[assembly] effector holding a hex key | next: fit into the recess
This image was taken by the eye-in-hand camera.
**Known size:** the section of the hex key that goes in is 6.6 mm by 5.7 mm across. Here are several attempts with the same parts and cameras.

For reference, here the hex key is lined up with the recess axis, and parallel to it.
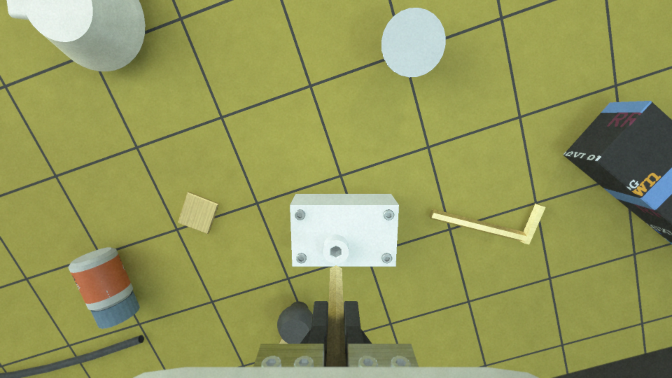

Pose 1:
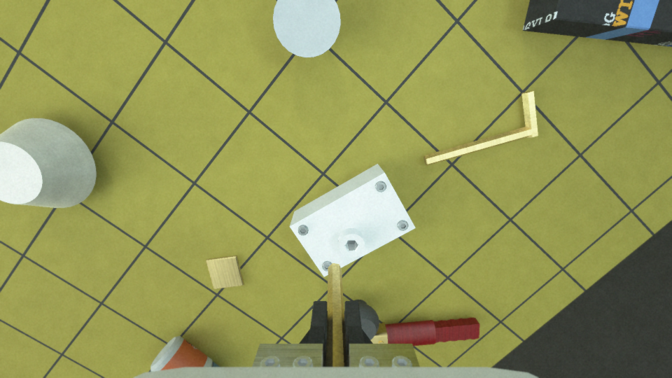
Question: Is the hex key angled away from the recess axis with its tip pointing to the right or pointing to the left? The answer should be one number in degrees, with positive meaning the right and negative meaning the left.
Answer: 1

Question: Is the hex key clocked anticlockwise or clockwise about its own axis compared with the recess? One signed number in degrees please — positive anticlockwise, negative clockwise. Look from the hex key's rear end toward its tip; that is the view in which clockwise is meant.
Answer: -11

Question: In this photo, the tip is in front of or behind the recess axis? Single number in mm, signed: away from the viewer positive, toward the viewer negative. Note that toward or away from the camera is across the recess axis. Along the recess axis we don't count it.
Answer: 1

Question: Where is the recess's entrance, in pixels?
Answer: (351,245)

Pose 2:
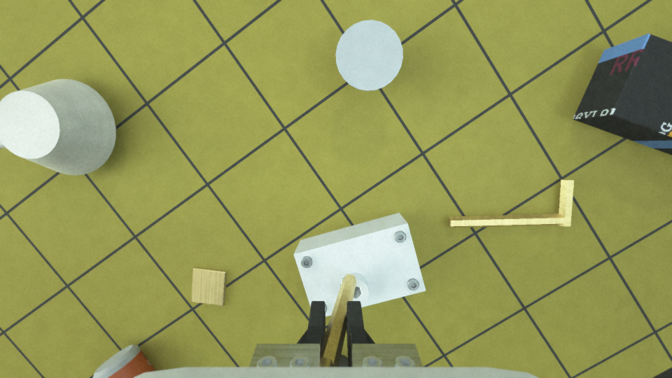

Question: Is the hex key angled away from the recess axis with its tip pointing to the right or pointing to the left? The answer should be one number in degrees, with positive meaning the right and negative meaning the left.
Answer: 7

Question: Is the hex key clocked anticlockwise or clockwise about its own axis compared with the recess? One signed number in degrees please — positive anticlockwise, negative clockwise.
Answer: 1

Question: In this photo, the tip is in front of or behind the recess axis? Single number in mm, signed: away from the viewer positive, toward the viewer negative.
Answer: -8

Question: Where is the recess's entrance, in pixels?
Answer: (354,292)

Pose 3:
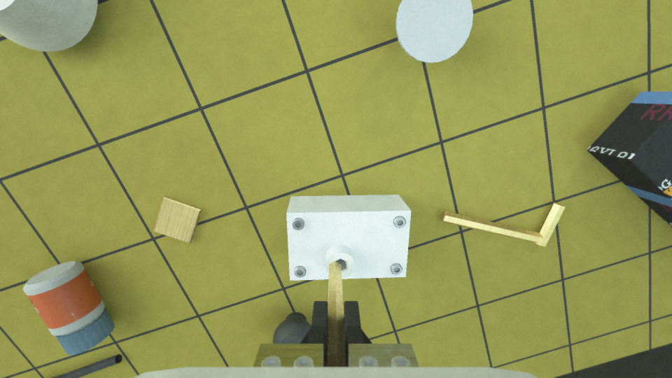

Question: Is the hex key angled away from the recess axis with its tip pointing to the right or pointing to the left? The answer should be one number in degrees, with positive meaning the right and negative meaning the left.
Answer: 2

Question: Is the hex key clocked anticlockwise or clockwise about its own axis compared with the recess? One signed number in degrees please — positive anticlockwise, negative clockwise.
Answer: -4

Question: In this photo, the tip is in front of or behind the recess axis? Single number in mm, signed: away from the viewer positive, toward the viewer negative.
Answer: 0

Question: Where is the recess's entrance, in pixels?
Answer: (340,265)

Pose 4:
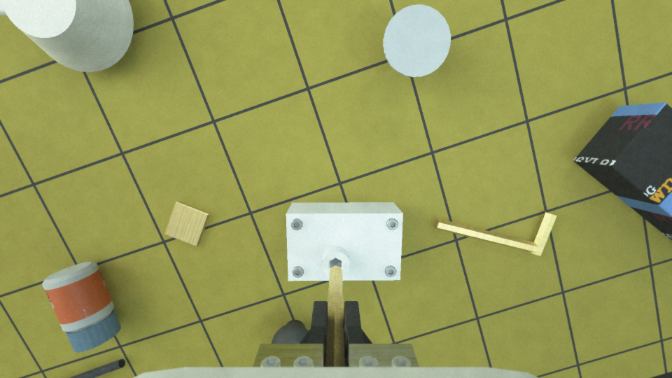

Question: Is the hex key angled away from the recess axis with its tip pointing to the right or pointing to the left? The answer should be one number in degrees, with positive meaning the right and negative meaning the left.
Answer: 1

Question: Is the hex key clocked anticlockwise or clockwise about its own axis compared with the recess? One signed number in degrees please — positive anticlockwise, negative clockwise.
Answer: 9

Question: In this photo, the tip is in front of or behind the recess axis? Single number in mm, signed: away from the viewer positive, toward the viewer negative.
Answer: 0

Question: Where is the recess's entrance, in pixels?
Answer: (335,264)

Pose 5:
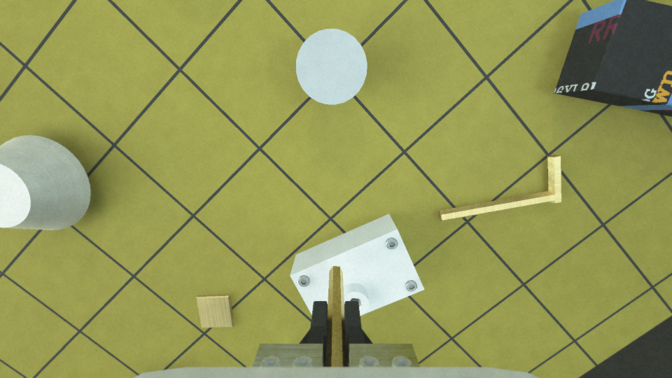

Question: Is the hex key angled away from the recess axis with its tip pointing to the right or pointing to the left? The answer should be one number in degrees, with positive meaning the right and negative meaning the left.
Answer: 0

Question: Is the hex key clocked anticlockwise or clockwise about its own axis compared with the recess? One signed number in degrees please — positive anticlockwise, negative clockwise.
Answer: -1

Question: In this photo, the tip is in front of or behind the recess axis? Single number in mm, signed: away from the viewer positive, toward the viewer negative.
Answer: -20

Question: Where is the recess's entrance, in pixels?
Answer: (355,304)

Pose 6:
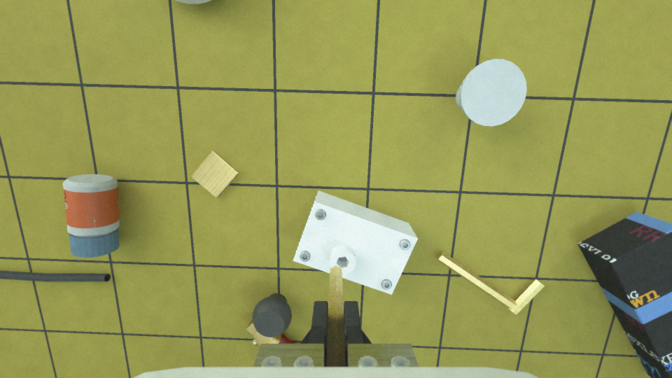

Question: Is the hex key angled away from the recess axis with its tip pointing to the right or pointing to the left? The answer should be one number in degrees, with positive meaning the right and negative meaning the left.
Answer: -1

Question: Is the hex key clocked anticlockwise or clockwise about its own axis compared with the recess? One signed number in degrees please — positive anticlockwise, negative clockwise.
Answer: 20

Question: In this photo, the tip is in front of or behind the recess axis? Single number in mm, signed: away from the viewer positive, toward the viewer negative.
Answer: -4

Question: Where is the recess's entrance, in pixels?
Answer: (342,262)

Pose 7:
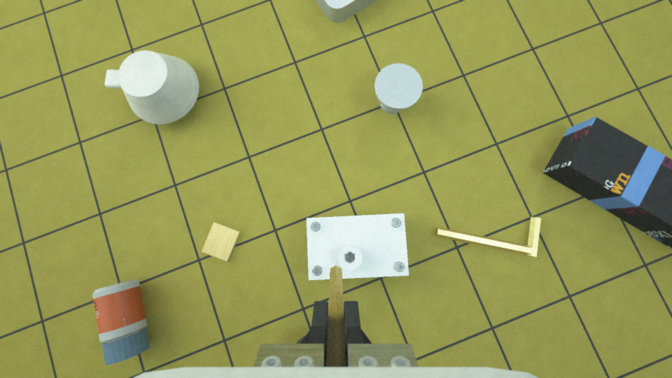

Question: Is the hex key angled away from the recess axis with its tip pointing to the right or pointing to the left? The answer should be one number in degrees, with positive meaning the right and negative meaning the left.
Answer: -1

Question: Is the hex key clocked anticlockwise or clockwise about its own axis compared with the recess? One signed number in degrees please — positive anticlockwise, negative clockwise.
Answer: -3

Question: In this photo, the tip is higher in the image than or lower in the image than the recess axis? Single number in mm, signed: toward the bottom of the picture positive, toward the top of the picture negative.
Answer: 4

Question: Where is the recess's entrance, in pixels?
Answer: (350,257)
